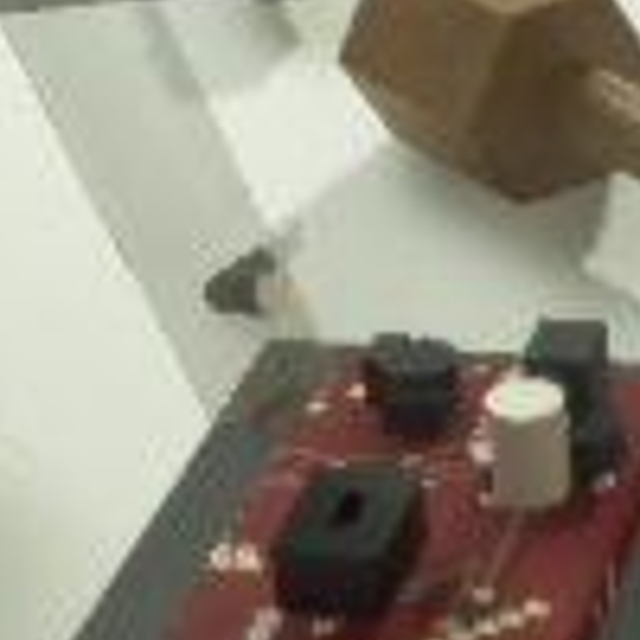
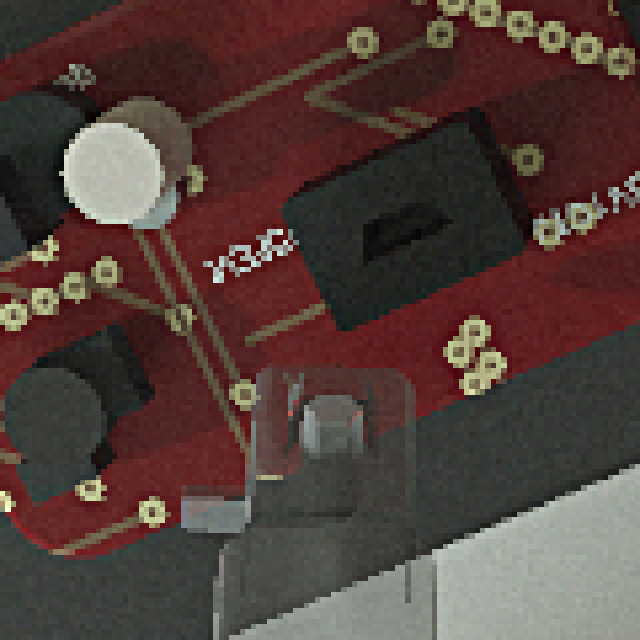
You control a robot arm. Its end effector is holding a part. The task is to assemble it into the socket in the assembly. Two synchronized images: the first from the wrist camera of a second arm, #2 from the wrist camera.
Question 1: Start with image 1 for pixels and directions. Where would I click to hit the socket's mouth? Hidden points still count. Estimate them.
[347, 509]
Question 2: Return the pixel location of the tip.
[295, 440]
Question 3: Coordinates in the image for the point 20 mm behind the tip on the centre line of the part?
[184, 219]
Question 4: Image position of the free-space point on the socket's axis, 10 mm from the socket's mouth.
[334, 393]
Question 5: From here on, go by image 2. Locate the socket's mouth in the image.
[402, 228]
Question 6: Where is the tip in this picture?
[333, 377]
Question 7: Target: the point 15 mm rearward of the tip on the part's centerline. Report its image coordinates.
[329, 522]
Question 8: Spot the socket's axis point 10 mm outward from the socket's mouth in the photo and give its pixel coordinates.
[374, 266]
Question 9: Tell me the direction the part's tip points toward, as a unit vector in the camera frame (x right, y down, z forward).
[0.01, -0.60, 0.80]
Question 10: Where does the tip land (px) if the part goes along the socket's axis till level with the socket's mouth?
[336, 373]
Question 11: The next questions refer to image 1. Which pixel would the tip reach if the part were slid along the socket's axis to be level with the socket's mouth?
[297, 452]
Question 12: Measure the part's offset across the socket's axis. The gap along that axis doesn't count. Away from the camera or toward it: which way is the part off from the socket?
away
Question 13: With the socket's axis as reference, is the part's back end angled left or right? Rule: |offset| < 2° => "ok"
Left
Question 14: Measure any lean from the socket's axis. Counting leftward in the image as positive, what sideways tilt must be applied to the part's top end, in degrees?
-19°
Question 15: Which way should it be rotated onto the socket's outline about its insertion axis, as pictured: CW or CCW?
CCW
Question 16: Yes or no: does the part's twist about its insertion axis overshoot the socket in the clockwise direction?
Yes
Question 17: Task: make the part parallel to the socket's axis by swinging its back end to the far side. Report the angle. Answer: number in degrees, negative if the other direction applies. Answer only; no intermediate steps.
-7
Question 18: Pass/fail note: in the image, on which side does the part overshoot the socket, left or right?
Left
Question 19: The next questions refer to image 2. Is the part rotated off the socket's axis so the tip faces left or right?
Left
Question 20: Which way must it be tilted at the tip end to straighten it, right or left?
right
